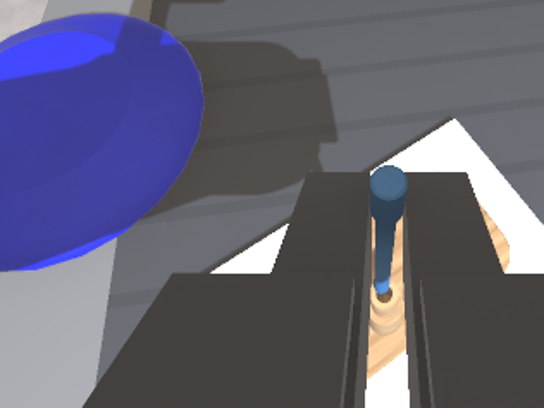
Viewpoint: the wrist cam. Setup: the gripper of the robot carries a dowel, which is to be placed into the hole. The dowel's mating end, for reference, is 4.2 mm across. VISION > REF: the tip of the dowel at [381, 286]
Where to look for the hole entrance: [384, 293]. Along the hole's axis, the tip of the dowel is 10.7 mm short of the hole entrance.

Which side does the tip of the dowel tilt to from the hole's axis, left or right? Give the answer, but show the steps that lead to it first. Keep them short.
Tip at [381, 286]
50 mm back along its center line: [386, 219]
If it were straight, that would be at [379, 235]
The difference has a component of 7.0 px right
At about 5.15 px/mm, that's 7.0 / 5.15 = 1.4 mm
Its rear end leans asin(1.4 / 50) = 2° that way, so its tip points left
So: left

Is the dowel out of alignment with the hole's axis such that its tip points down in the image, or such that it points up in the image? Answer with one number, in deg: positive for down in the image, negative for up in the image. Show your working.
Tip at [381, 286]
50 mm back along its center line: [386, 219]
If it were straight, that would be at [379, 235]
The difference has a component of 16.6 px up in the image
At about 5.25 px/mm, that's 16.6 / 5.25 = 3.2 mm
Its rear end leans asin(3.2 / 50) = 4° that way, so its tip points down in the image
So: 4

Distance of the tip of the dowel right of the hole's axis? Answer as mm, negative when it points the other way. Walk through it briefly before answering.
Tip at [381, 286], hole at [384, 293]
Gap along the axis ≈ 10.7 mm
Pushed straight in, it lands at [381, 293]
Its miss has a component of 2.3 px left
Scale that way ≈ 3.49 px/mm
Offset = 2.3 / 3.49 = 0.7 mm
So: -0.7

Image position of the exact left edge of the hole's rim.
[375, 293]

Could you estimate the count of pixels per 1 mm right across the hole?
3.5

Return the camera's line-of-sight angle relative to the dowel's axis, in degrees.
14°
